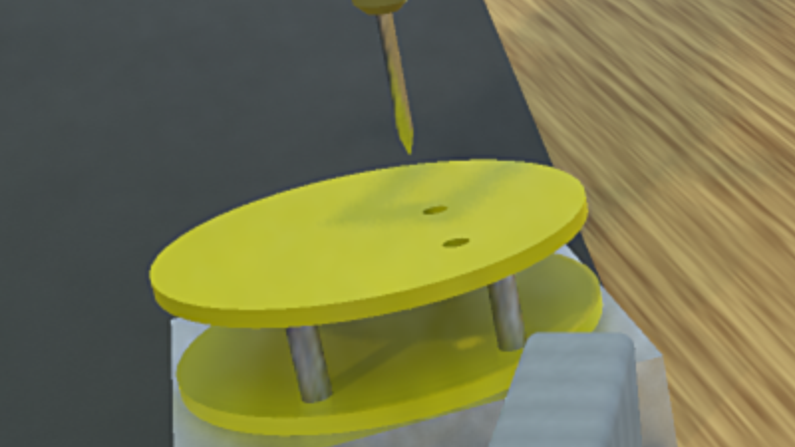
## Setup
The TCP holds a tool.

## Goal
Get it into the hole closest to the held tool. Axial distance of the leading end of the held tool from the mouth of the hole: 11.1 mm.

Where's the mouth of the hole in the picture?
(435, 210)
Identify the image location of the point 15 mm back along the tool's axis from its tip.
(395, 77)
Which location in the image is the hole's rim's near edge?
(435, 213)
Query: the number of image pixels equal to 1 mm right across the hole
5.5
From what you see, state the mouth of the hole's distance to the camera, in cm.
27.9 cm
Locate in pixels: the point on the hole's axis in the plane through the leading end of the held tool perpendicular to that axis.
(424, 154)
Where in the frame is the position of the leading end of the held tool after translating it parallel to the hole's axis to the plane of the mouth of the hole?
(420, 209)
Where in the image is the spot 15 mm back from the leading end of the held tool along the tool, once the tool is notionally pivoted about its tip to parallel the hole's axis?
(394, 76)
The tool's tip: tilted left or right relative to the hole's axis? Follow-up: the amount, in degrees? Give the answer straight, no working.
1° left
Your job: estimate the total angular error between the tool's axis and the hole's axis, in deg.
4
